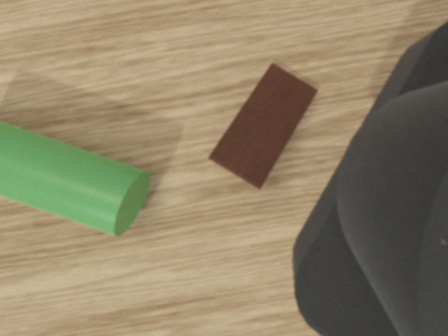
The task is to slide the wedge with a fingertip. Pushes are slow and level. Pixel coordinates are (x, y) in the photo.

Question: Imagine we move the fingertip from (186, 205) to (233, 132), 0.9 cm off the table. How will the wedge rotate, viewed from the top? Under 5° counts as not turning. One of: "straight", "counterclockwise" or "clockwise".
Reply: clockwise
